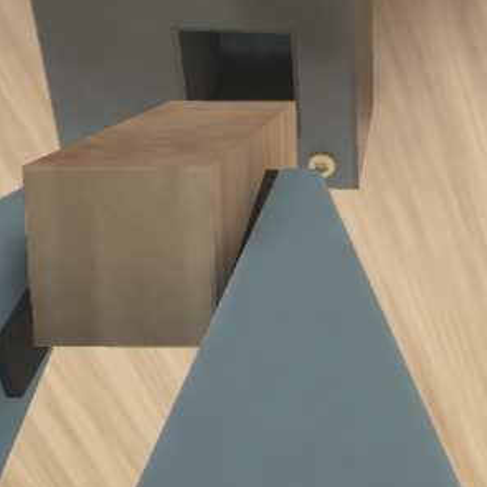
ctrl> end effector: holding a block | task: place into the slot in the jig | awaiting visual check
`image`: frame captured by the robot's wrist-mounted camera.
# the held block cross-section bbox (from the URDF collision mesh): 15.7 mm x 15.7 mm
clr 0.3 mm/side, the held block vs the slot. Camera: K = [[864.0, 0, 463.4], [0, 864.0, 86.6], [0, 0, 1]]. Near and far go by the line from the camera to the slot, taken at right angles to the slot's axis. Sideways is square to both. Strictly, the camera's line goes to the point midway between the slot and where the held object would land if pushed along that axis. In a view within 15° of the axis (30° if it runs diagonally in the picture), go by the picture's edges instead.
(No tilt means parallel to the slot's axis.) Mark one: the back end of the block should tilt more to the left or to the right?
right
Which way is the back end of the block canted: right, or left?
It's canted left.
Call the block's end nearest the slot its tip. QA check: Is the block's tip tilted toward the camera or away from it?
The tip is tilted 16.9° away from the camera.
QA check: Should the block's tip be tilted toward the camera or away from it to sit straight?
The tip should be tilted 16.9° toward the camera.
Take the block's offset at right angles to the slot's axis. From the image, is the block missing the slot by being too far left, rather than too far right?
No
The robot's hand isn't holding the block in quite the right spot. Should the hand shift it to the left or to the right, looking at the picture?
It should shift it to the left.
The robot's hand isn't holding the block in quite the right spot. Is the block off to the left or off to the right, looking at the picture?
It's off to the right.
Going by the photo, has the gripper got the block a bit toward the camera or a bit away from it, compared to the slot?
A bit toward the camera, 2 mm.
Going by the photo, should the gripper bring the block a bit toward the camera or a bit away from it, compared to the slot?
A bit away from the camera, 2 mm.
